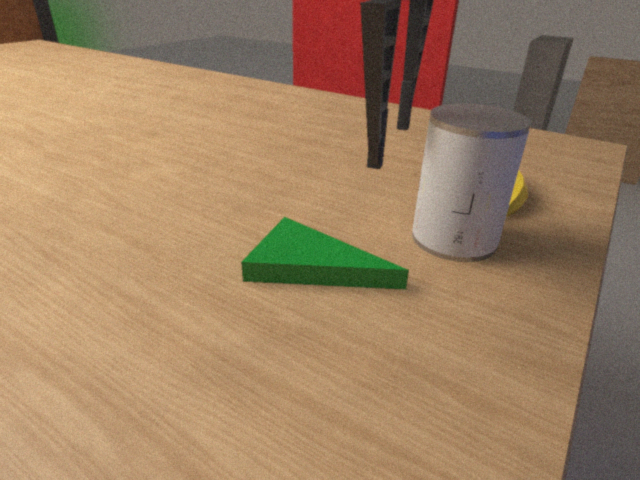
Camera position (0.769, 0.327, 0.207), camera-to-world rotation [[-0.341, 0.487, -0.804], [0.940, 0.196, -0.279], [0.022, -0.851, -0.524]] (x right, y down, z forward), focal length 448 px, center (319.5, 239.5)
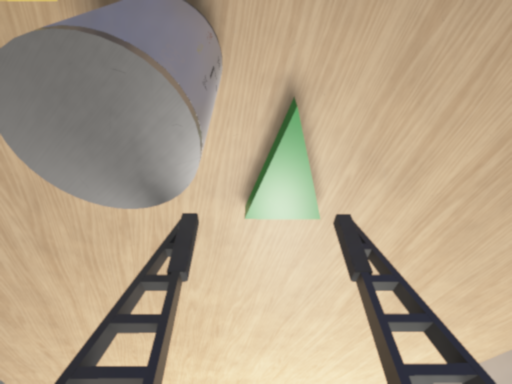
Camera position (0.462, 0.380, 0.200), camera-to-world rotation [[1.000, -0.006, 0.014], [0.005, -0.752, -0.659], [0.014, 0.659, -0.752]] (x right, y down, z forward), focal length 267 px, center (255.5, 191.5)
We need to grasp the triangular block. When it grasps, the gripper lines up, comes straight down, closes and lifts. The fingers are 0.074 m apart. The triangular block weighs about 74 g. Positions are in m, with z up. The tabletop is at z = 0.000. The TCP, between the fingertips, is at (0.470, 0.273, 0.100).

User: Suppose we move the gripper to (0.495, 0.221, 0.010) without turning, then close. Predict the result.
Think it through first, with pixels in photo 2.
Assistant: Open fingertips: (247, 184) and (326, 185)
Their height above the table: 0.010 m
Way in: clear.
The fingers overlap it by 0.008 m from their tips.
Width at the pads: 0.053 m
Once gripped, the pads press on it about 20° from head-on.
Weight: about 74 g
Center of mass: (285, 183), 0.002 m horizontally from the middle of where it's gripped
The pads can hold that.
Answer: It's held firmly, and lifts cleanly.
